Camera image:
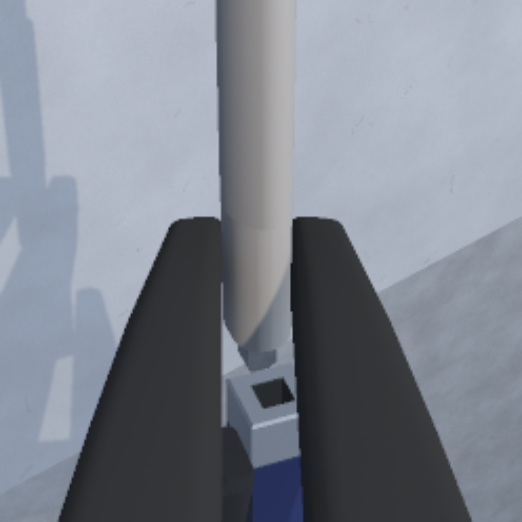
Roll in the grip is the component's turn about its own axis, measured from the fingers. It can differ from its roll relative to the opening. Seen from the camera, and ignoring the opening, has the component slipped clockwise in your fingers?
No
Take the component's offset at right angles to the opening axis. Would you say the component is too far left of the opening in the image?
Yes
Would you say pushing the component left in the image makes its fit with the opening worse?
Yes
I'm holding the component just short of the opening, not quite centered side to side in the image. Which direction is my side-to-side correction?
Rightward.
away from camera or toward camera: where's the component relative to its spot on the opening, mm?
toward camera, 1 mm
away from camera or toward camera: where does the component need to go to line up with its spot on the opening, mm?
away from camera, 1 mm
